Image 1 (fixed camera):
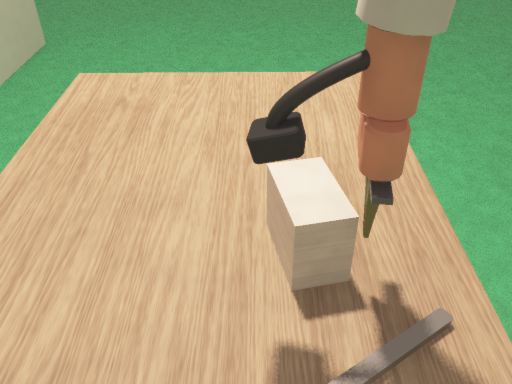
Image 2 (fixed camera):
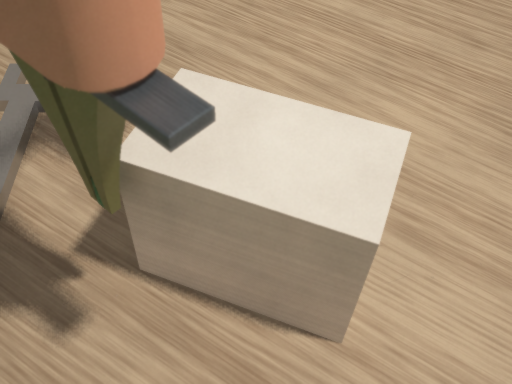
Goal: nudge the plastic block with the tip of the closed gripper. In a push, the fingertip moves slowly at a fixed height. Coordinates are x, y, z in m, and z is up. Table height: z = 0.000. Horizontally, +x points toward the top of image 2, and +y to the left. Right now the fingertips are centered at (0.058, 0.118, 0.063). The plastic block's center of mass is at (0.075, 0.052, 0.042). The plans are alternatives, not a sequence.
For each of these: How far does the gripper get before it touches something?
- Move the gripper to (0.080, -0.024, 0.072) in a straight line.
About 0.007 m
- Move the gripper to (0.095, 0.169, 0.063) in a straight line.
All the way
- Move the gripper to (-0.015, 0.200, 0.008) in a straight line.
All the way
